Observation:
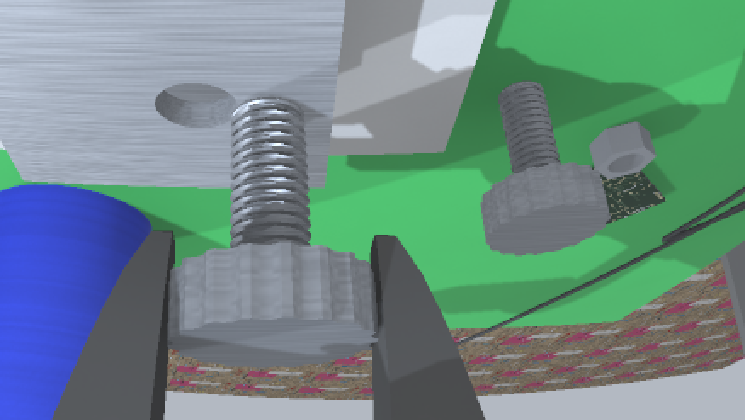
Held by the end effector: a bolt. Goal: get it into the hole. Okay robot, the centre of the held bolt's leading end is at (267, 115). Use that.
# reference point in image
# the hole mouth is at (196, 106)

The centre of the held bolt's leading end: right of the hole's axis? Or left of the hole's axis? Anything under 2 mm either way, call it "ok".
right
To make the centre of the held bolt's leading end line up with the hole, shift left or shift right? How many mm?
11.3 mm left
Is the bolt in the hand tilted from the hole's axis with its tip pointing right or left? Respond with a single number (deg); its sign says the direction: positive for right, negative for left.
-1.4
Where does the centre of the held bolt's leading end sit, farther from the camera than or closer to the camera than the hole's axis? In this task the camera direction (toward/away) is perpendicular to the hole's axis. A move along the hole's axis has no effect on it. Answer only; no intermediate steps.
farther
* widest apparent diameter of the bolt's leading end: 72 px
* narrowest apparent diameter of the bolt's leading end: 37 px
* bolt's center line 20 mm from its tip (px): (270, 230)
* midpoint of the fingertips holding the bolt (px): (273, 240)
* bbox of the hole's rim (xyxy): [154, 83, 238, 127]
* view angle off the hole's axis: 57.7°
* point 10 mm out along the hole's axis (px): (192, 161)
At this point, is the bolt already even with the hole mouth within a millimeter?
yes
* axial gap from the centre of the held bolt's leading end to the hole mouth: 0.3 mm
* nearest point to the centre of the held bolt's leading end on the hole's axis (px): (196, 108)
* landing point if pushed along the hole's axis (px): (267, 113)
